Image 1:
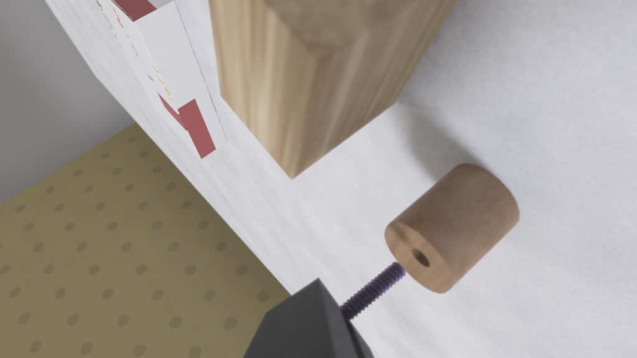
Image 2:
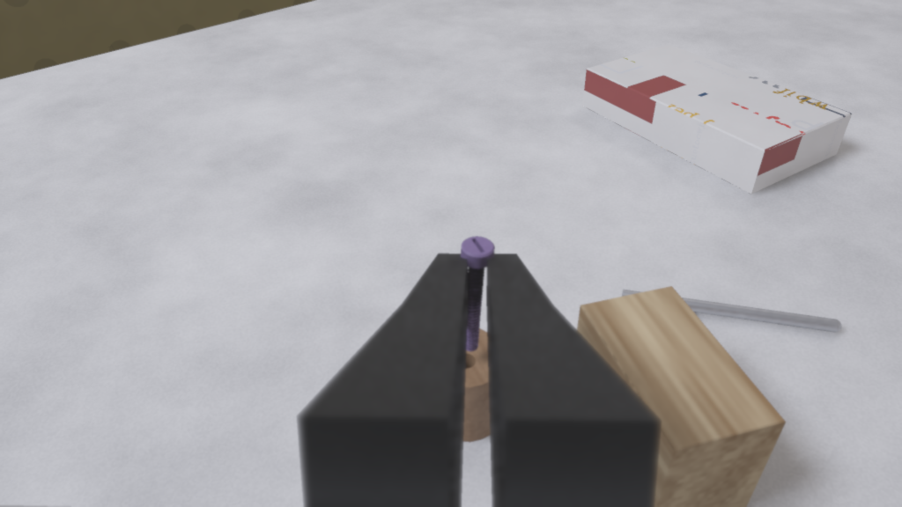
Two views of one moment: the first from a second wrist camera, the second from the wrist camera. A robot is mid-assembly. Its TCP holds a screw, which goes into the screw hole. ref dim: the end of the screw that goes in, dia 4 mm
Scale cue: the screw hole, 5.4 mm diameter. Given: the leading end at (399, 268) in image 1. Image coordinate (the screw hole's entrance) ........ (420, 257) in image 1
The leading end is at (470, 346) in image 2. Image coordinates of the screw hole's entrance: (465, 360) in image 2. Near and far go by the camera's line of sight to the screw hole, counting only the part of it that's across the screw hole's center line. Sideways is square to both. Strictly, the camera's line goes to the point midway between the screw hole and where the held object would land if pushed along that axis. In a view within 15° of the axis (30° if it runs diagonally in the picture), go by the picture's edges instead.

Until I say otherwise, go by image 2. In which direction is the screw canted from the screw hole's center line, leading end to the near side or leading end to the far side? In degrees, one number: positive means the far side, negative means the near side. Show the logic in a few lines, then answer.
Leading end at (470, 346)
30 mm back along its center line: (477, 255)
If it were straight, that would be at (469, 253)
The difference has a component of 2.0 px to the near side
At about 2.7 px/mm, that's 2.0 / 2.7 = 0.7 mm
Its back end leans asin(0.7 / 30) = 1° that way, so its leading end points to the far side
Answer: 1
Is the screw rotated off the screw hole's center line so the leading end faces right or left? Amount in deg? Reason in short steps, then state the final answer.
Leading end at (470, 346)
30 mm back along its center line: (477, 255)
If it were straight, that would be at (469, 253)
The difference has a component of 7.2 px right
At about 4.4 px/mm, that's 7.2 / 4.4 = 1.6 mm
Its back end leans asin(1.6 / 30) = 3° that way, so its leading end points left
Answer: 3° left
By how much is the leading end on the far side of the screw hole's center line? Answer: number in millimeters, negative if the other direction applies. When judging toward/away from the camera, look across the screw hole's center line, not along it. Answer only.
0.0
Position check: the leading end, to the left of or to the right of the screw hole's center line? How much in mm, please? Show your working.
Leading end at (470, 346), screw hole at (465, 360)
Gap along the axis ≈ 5.4 mm
Pushed straight in, it lands at (470, 360)
Its miss has a component of 5.2 px right
Scale that way ≈ 3.83 px/mm
Offset = 5.2 / 3.83 = 1.4 mm
Answer: 1.4 mm right
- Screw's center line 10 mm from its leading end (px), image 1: (365, 296)
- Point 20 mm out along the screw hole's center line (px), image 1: (354, 318)
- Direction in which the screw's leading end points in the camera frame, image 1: [0.78, -0.53, 0.34]
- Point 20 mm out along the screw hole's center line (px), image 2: (464, 304)
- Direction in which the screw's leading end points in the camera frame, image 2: [-0.03, 0.77, 0.63]
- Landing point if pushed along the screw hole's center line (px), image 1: (417, 252)
